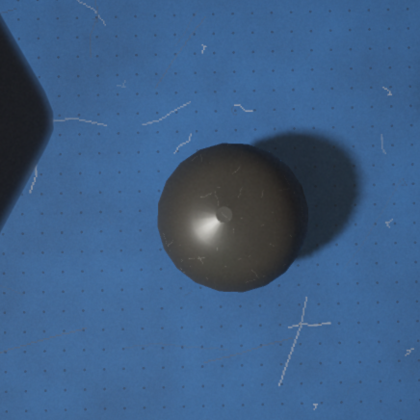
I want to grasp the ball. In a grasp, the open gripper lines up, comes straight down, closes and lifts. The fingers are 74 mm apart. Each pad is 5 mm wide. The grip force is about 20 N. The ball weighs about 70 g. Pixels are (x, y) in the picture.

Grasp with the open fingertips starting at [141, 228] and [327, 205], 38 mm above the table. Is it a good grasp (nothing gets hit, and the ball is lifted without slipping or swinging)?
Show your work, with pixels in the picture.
Way in: clear.
The fingers overlap it by 23 mm from their tips.
Width at the pads: 58 mm
Once gripped, the pads press on it about 10° from head-on.
Weight: about 70 g
Center of mass: [234, 217], 1 mm horizontally from the middle of where it's gripped
The pads can hold that.
Answer: Yes
